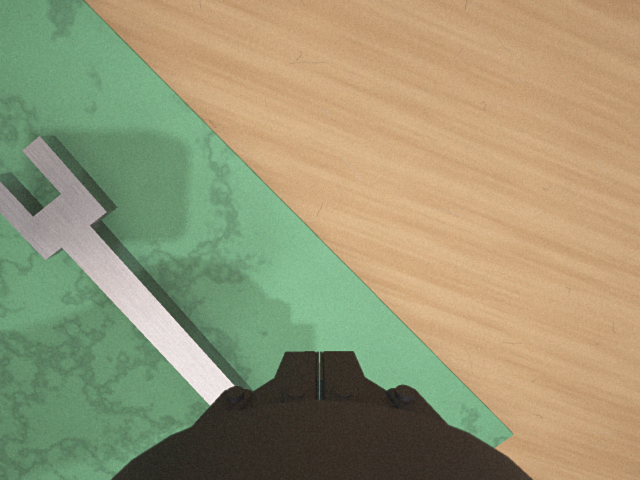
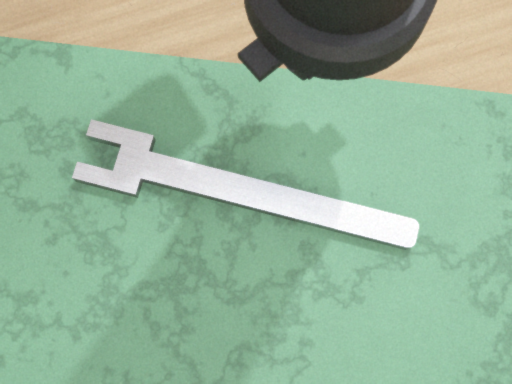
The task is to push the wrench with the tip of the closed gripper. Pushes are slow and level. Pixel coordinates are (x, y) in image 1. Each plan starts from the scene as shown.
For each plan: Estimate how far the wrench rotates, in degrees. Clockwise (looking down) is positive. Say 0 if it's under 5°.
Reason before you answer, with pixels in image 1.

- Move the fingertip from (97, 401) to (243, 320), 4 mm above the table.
Center of mass: (161, 320)
Looking along the push, its line passes 20 mm right of the center of mass.
Pushing on the right turns it counterclockwise.
Answer: -31

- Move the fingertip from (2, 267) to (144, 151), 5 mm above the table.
Center of mass: (161, 320)
Looking along the push, its line passes 62 mm left of the center of mass.
Pushing on the left turns it clockwise.
Answer: 36

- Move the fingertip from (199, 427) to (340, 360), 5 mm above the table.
Center of mass: (161, 320)
Looking along the push, its line passes 59 mm right of the center of mass.
Pushing on the right turns it counterclockwise.
Answer: -35

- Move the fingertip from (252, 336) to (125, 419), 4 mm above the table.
Center of mass: (161, 320)
Looking along the push, its line passes 31 mm left of the center of mass.
Pushing on the left turns it clockwise.
Answer: 40

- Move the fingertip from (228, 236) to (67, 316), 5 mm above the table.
Center of mass: (161, 320)
Looking along the push, its line passes 21 mm right of the center of mass.
Pushing on the right turns it counterclockwise.
Answer: -28
